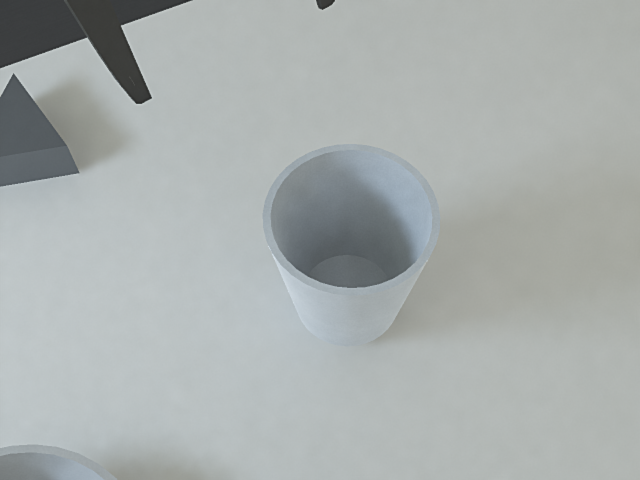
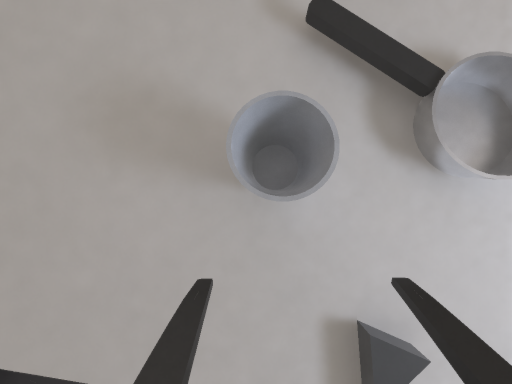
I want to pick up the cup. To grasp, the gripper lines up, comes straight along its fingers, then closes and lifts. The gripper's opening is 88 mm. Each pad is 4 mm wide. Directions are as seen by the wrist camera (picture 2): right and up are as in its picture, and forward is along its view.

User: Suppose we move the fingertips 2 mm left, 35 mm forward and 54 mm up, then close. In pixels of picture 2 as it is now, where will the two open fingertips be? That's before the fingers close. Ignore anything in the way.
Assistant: [220, 177] and [355, 175]

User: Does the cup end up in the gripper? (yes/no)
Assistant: no

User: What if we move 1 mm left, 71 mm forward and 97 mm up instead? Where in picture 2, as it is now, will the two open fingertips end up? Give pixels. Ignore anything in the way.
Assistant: [228, 127] and [336, 125]

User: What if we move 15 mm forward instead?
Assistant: [218, 270] and [374, 269]

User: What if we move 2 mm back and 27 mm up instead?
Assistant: [211, 228] and [394, 226]
